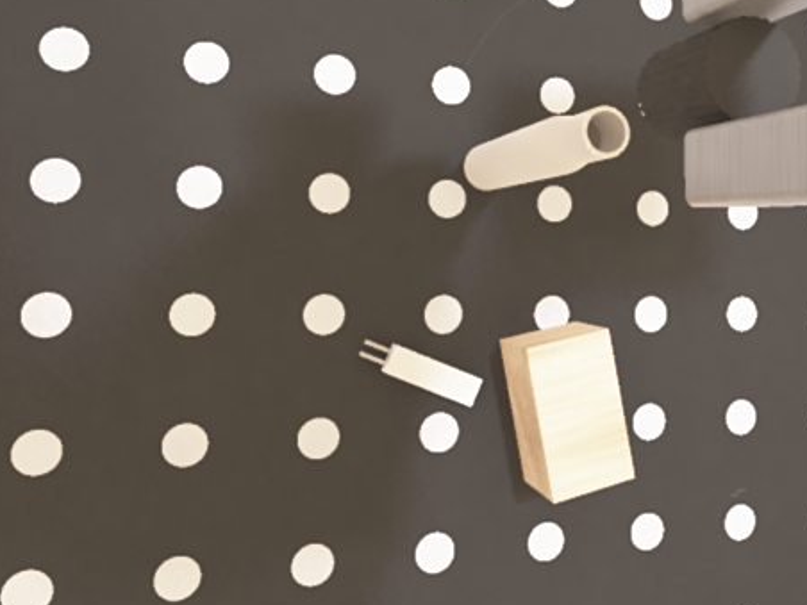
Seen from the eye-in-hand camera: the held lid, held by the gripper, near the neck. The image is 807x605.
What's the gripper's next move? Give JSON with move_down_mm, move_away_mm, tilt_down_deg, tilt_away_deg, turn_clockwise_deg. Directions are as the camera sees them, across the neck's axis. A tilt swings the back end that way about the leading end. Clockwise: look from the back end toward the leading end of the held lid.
{"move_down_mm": 2.8, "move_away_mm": -3.0, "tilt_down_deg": -1, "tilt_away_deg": 2, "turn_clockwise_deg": 0}
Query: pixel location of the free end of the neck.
(606, 131)
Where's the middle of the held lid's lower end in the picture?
(680, 93)
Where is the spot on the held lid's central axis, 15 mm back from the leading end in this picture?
(723, 79)
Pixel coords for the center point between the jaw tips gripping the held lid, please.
(717, 79)
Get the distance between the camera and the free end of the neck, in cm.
18.0 cm
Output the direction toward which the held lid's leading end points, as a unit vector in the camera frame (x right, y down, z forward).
[-0.34, 0.04, 0.94]
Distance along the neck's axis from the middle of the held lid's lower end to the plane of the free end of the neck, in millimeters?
27.7 mm
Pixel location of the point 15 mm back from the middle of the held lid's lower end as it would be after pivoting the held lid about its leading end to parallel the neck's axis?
(725, 77)
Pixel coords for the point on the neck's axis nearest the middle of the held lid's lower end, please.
(670, 112)
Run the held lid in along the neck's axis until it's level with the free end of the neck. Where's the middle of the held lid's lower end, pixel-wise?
(614, 114)
